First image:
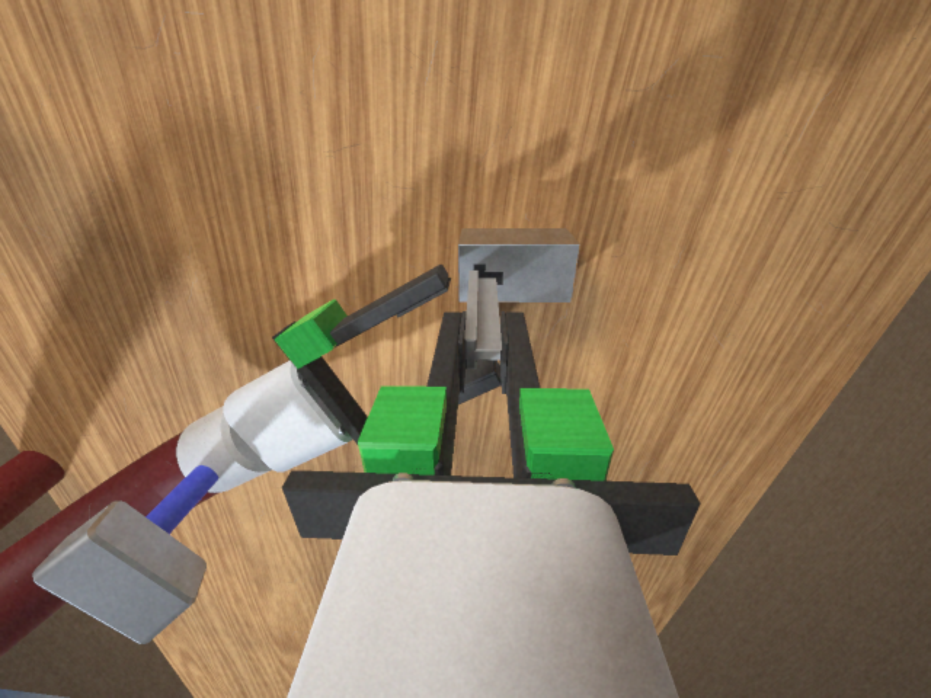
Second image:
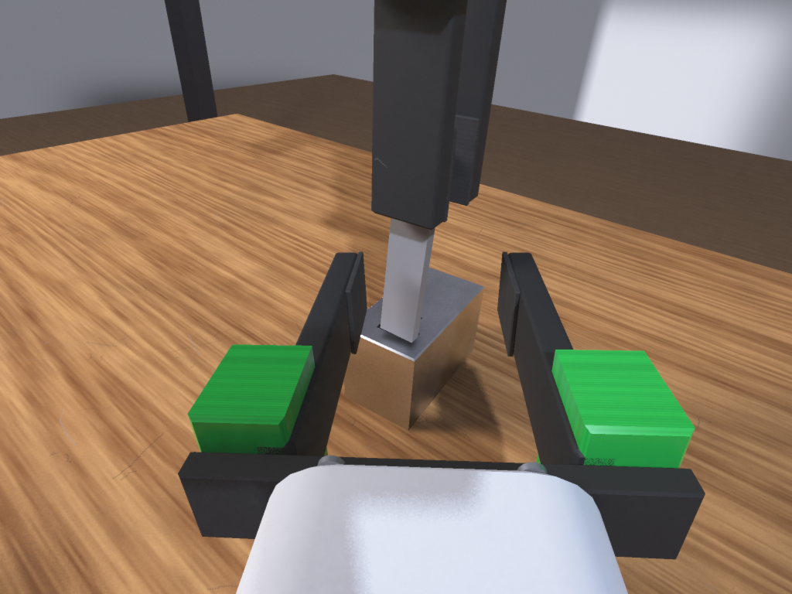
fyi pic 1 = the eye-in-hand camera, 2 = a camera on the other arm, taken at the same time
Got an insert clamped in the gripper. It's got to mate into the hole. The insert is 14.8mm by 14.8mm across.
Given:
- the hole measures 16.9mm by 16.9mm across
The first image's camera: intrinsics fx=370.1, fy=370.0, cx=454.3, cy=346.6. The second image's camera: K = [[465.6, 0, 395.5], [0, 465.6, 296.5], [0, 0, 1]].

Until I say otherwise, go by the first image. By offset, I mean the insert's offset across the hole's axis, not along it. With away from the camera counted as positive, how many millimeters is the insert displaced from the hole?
2.0 mm
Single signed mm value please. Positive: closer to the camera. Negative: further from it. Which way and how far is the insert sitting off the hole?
-2.0
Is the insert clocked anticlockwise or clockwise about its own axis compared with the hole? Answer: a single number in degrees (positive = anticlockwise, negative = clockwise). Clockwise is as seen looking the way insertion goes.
+0.8
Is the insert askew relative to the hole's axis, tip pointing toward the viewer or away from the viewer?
Toward
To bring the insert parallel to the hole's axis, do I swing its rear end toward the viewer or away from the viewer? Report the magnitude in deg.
3.2° toward
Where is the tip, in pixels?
(482, 282)
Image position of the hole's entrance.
(488, 278)
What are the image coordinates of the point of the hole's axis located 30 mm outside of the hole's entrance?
(488, 298)
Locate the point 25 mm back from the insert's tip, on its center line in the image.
(482, 302)
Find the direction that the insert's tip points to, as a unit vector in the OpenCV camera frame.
[0.06, -0.54, 0.84]
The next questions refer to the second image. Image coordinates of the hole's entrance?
(404, 324)
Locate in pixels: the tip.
(405, 327)
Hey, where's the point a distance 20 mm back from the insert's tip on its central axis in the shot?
(410, 286)
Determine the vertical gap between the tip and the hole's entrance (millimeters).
1.3
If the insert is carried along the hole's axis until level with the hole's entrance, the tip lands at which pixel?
(405, 329)
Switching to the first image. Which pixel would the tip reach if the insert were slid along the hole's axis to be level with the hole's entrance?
(482, 281)
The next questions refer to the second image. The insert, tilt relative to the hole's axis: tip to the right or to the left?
Left
